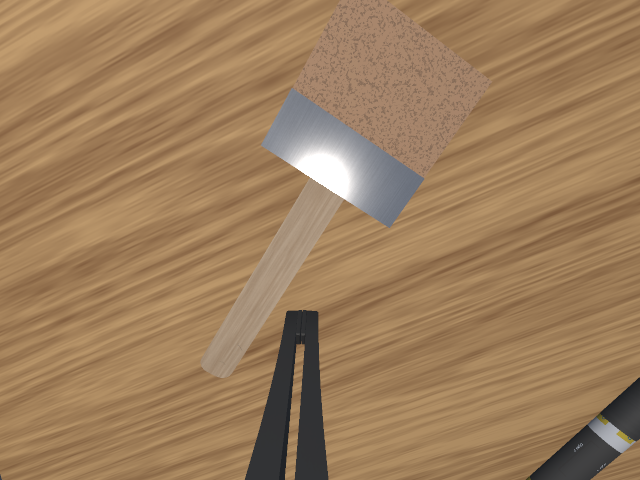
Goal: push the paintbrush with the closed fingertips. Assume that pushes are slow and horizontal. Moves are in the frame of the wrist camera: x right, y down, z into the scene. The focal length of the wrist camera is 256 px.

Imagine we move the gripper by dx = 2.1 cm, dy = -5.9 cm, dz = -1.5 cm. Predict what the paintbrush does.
It slides along with almost no turn.

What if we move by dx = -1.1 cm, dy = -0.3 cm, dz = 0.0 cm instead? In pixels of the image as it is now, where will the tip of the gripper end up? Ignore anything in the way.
(280, 309)

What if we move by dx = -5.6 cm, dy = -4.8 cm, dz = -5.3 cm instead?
(111, 209)
